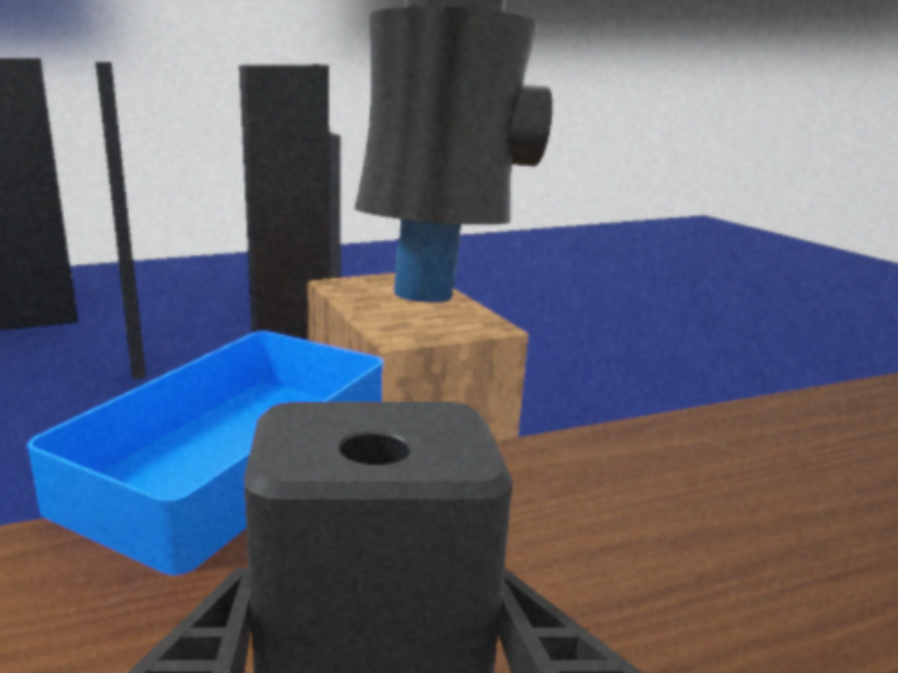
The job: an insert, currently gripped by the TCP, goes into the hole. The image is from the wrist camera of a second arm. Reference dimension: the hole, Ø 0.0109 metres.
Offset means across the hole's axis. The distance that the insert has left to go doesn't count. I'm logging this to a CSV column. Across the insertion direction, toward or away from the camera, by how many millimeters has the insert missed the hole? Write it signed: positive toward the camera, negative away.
-11

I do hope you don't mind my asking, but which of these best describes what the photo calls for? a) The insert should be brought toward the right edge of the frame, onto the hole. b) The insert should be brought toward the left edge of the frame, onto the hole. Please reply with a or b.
b

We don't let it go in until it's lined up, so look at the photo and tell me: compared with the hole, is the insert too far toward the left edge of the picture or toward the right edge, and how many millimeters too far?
Toward the right edge, 7 mm

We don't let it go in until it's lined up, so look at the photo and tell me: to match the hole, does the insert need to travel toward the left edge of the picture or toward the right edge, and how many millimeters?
Toward the left edge, 7 mm

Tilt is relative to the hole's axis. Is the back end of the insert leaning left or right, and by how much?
Right, 4°

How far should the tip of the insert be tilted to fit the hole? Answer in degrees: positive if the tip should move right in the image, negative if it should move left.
+4°

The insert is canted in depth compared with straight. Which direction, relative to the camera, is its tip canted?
Toward the camera

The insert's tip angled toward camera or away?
toward

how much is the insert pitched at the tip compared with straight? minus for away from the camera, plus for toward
+4°
